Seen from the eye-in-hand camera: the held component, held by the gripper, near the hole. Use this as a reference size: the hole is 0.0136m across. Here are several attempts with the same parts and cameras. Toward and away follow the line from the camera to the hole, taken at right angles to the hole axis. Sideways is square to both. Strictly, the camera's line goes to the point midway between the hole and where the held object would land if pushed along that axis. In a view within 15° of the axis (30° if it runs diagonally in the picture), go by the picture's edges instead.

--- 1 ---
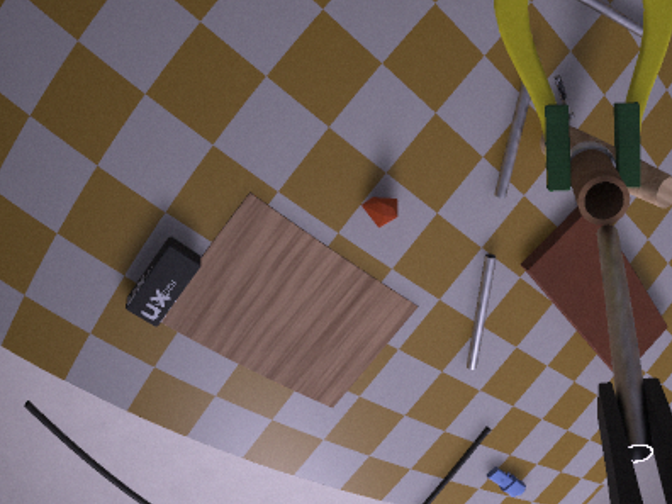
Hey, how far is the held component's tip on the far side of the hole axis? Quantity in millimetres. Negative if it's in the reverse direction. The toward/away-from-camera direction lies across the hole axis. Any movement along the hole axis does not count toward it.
10
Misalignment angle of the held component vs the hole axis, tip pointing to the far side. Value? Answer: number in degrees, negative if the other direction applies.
-8

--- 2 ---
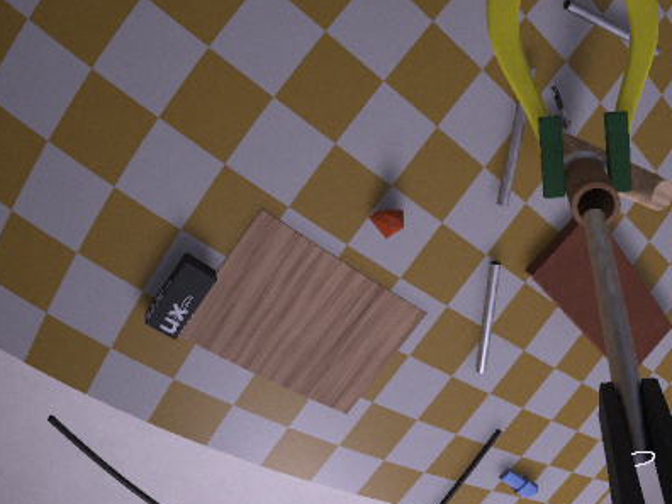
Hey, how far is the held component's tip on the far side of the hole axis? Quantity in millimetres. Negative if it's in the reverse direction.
-3
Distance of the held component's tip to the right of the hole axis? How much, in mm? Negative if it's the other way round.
-2
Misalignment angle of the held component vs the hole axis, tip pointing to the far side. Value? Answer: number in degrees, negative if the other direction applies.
-16

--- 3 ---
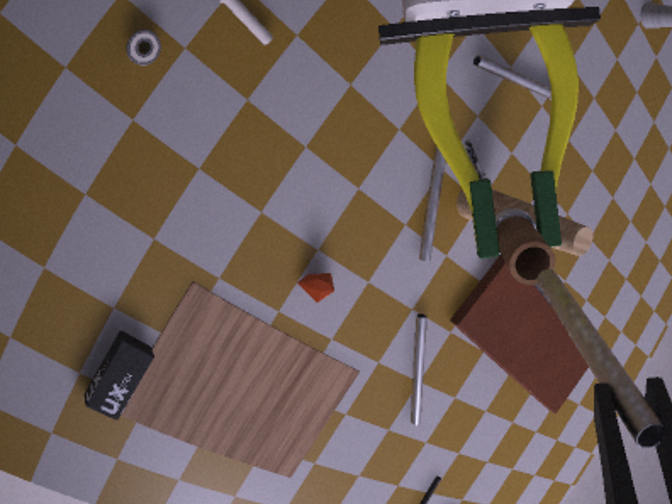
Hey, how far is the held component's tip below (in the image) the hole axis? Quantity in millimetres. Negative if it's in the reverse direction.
-2
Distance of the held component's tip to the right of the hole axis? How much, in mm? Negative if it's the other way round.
1
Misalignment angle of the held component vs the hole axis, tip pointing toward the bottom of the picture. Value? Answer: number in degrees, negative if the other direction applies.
0

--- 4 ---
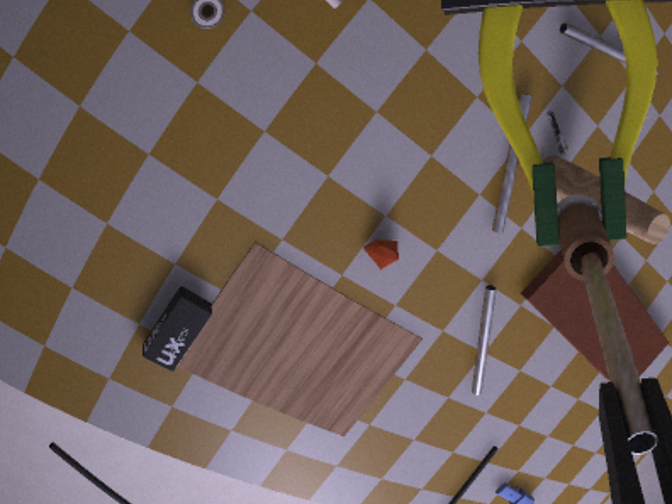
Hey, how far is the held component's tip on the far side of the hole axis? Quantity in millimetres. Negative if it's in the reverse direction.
0
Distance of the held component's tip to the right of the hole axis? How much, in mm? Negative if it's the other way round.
0
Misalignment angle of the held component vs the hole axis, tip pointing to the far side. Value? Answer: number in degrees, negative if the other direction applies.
0

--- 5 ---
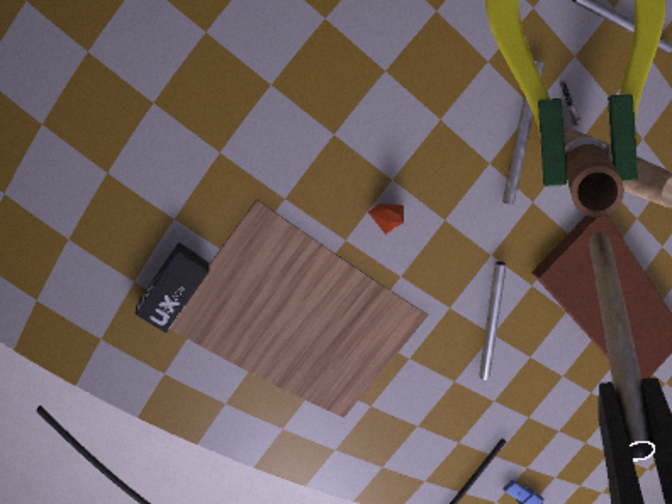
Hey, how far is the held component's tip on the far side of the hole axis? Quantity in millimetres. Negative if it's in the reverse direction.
17
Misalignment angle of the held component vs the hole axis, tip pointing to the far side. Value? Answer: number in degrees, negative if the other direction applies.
-9

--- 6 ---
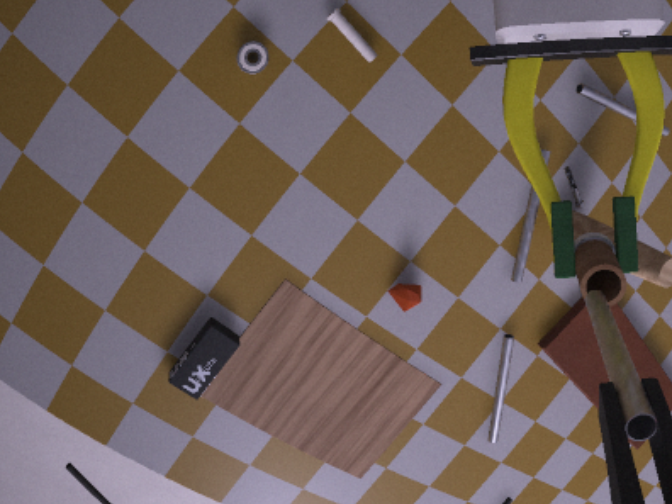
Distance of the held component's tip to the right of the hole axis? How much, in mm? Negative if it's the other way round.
-5
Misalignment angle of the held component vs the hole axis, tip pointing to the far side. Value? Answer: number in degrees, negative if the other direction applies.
4

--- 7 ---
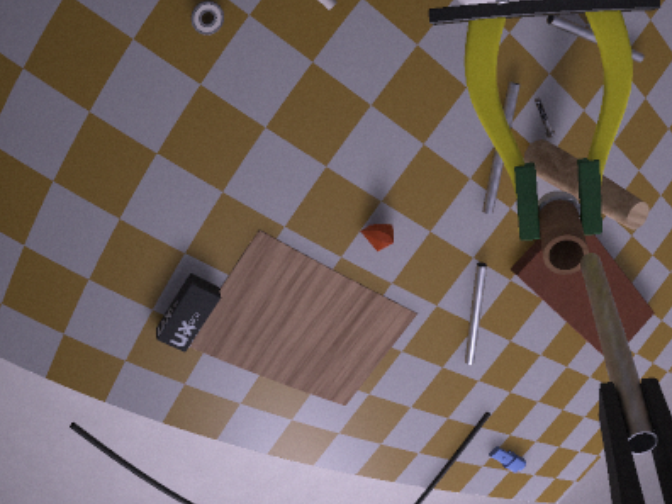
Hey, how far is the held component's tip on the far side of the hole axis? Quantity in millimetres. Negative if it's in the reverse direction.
-8
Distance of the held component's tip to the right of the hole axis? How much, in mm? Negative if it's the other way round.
8
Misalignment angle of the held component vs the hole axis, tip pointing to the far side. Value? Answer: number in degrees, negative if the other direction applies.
4

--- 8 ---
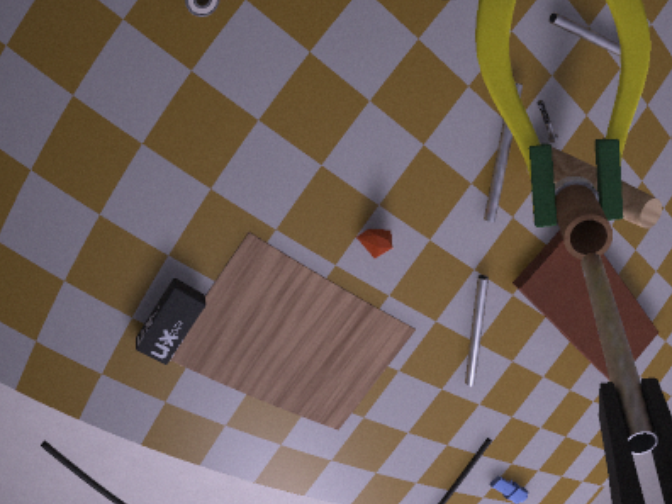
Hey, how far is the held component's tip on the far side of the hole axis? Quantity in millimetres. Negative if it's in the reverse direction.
5
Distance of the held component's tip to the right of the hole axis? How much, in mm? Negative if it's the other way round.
-2
